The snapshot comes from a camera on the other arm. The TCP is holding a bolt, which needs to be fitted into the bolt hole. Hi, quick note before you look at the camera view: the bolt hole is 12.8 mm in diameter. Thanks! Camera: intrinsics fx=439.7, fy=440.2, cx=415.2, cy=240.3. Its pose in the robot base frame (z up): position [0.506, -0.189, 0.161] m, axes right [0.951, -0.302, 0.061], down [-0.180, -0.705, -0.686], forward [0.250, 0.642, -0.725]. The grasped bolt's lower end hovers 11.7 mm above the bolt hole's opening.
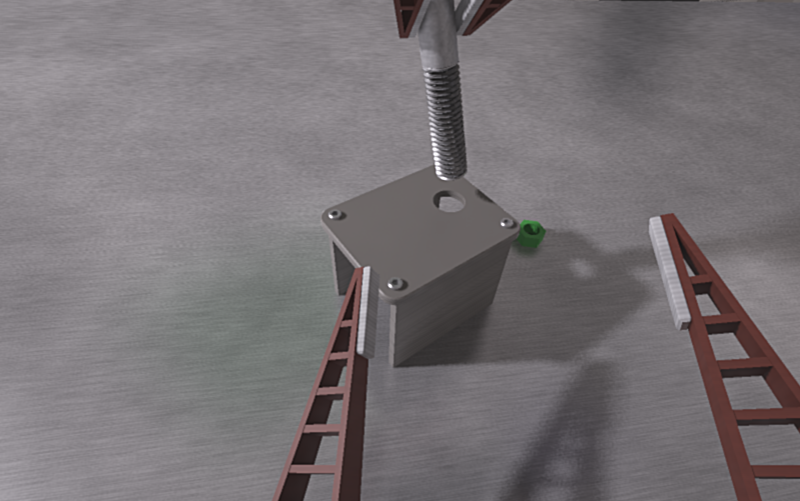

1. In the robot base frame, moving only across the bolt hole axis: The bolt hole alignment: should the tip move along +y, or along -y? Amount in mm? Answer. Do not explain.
3 mm -y

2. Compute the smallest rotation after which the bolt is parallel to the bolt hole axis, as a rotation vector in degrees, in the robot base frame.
[9, 10, 0]

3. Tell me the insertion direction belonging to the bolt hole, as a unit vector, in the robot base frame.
[0.00, 0.00, -1.00]

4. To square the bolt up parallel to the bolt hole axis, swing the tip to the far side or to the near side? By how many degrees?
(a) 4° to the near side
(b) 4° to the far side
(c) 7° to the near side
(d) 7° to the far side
b

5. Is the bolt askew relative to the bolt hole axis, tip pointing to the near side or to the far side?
Near side

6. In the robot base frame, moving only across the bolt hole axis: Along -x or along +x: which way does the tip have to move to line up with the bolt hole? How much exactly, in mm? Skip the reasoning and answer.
1 mm -x

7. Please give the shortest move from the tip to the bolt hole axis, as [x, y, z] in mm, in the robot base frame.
[-0.7, -2.7, 0.0]

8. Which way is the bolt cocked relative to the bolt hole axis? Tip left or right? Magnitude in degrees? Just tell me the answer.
12° right

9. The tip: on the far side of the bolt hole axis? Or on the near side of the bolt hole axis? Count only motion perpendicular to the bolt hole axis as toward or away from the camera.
Far side

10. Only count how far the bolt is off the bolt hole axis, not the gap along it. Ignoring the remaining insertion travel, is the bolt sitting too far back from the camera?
Yes.

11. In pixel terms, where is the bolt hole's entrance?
(449, 200)

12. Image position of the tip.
(451, 172)

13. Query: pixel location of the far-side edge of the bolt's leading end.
(453, 164)

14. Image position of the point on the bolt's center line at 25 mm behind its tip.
(445, 109)

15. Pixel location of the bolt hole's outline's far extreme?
(450, 190)

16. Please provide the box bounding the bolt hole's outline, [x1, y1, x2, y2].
[432, 190, 465, 212]

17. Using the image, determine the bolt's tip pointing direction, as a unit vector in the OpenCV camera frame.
[0.14, 0.74, 0.65]

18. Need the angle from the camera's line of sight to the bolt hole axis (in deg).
49

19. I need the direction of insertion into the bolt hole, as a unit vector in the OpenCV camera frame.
[-0.06, 0.69, 0.72]

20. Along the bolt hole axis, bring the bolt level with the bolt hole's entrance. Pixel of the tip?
(448, 196)
